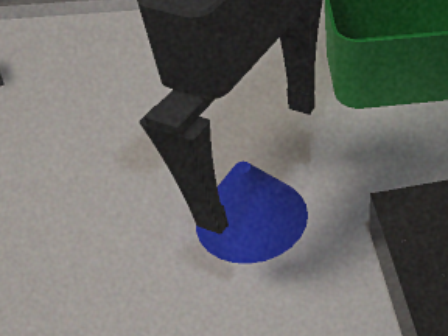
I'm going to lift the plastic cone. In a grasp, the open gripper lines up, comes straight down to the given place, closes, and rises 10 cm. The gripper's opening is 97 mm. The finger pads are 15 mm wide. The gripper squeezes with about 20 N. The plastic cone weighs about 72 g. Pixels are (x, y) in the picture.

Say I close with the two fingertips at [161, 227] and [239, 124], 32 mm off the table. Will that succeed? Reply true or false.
false
